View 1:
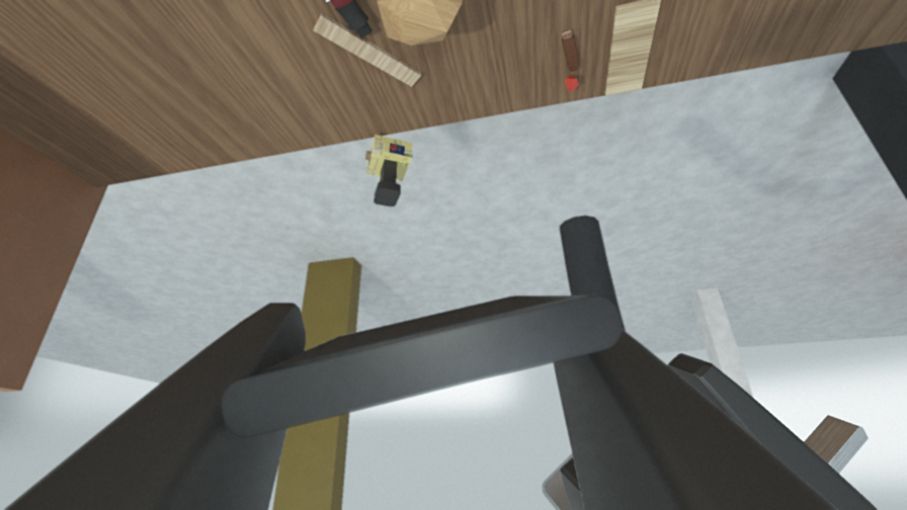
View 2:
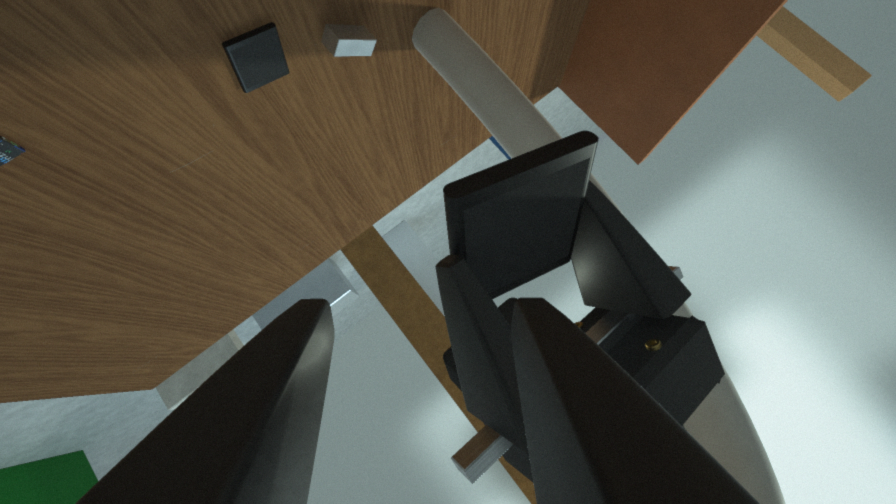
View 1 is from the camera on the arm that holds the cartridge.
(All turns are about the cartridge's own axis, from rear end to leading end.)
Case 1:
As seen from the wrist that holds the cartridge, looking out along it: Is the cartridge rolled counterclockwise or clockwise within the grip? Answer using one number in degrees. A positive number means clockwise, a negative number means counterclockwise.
-13
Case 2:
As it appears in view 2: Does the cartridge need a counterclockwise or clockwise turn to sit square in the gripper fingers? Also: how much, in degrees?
13° counterclockwise
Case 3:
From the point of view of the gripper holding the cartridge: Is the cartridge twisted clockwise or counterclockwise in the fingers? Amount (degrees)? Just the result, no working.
13° counterclockwise
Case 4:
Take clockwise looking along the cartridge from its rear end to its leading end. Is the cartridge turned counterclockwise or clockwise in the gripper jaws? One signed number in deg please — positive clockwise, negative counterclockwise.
-13
